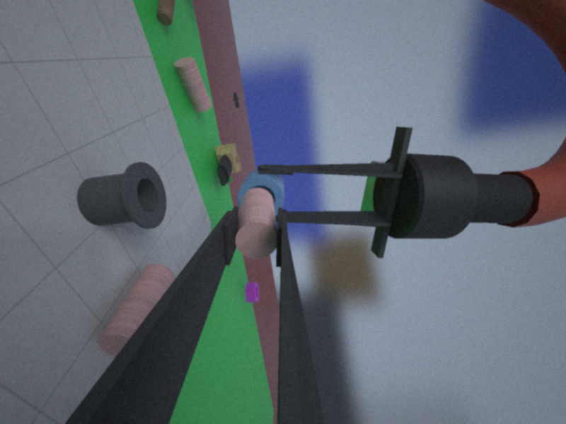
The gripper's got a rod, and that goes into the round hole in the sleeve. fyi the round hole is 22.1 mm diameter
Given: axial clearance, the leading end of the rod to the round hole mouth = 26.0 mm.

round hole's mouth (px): [260, 199]
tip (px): [257, 202]
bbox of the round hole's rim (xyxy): [247, 186, 274, 212]
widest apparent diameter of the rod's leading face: 31 px
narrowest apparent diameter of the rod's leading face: 29 px
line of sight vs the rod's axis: 22 degrees
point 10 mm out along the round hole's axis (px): [259, 203]
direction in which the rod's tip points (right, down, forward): [-0.08, -0.41, 0.91]
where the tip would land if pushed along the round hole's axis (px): [260, 192]
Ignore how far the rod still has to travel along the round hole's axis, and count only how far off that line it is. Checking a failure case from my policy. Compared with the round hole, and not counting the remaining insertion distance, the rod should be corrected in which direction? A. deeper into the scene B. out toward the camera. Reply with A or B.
A
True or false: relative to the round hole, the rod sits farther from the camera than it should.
False
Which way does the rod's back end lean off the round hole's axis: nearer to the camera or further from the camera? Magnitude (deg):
3 degrees further
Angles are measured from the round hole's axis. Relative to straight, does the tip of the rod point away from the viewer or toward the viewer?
toward
